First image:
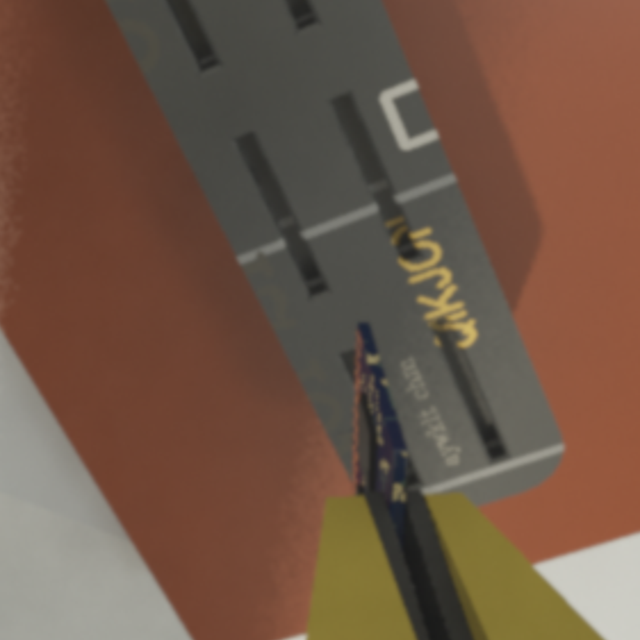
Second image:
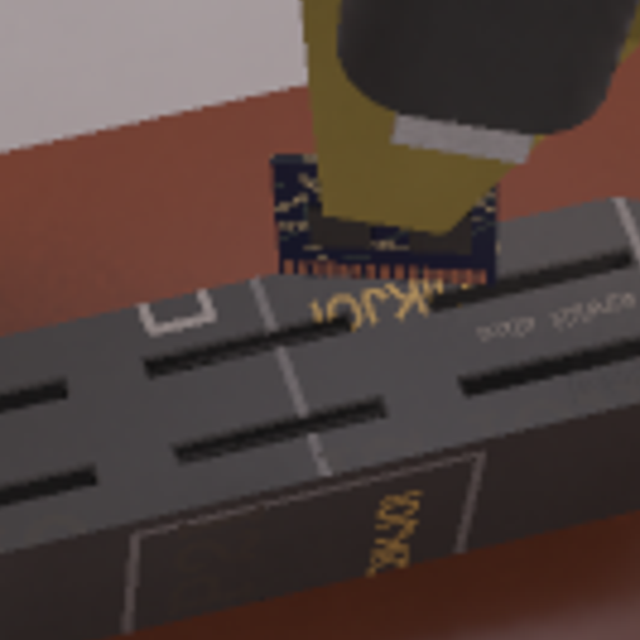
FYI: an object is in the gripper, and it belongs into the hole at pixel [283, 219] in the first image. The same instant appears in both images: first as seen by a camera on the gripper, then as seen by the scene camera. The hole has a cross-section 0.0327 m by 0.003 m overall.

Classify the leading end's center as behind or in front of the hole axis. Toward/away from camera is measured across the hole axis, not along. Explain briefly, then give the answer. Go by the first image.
The first image: leading end at (359,421), hole at (283,219)
The second image: leading end at (388,275), hole at (280,430)
Let g be the gap along the axis, d the offset away from the first image's camera, and s the offset to the right in the first image
s ≈ 3.0 mm
In the first image it looks 29.8 mm out along the axis: 0.52 g + 0.86 d - 0.01 s = 29.8
In the second image it looks 12.2 mm across the axis (right is positive): 0.96 d - 0.27 s = 12.2
Solving: g = 35.0 mm, d = 13.6 mm
Answer: behind
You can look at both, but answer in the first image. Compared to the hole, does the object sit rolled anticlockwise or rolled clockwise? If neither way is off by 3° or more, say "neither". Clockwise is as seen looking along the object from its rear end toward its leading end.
clockwise
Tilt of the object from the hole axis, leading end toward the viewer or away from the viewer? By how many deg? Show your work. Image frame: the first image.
If it were straight, the object would be seen about 41° from end-on
It's seen about 33° from end-on
Its rear end leans 41 - 33 = 8° toward the viewer, so its leading end points away from the viewer
Answer: away, 8°
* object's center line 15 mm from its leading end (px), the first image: (376,486)
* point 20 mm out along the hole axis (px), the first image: (300,287)
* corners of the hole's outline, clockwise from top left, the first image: (235,141), (252,134), (328,292), (311,298)
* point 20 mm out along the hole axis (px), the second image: (291,358)
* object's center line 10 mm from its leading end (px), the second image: (386,239)
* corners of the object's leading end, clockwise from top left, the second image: (281,265), (497,276), (496,286), (279,274)
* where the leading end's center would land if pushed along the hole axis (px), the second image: (364,405)
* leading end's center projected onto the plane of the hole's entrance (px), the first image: (319,282)
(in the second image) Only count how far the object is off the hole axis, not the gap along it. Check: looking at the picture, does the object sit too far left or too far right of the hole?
Too far right
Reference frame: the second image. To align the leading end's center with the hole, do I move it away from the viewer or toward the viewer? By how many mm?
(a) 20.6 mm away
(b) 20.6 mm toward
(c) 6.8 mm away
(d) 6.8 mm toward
d
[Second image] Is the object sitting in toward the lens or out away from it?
out
